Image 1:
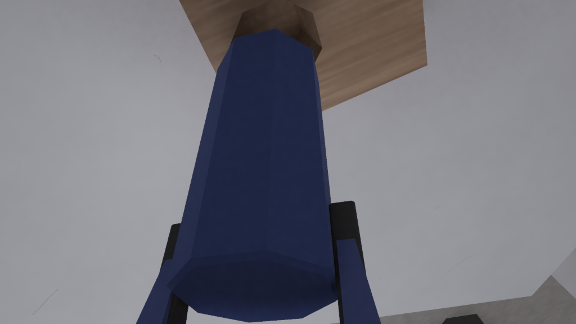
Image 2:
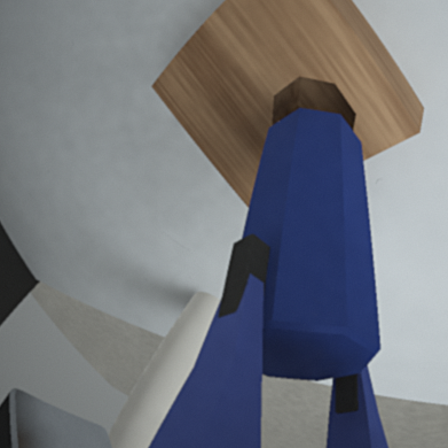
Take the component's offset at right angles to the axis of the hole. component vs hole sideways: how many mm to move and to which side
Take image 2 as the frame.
6.1 mm, left
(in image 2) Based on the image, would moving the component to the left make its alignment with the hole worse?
No
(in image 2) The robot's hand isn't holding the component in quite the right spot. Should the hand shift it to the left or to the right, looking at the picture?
It should shift it to the left.
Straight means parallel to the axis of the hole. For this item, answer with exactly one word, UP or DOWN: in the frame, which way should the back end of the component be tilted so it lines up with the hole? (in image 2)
UP
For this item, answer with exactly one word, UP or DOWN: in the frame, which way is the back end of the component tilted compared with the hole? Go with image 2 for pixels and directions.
DOWN
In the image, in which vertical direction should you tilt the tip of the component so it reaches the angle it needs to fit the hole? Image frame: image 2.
Down
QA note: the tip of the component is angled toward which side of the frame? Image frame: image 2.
Left
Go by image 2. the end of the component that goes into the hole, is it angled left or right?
left
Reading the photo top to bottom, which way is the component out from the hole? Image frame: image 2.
Toward the bottom
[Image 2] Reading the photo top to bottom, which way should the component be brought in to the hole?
Toward the top
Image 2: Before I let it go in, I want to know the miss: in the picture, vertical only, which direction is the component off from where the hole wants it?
Down
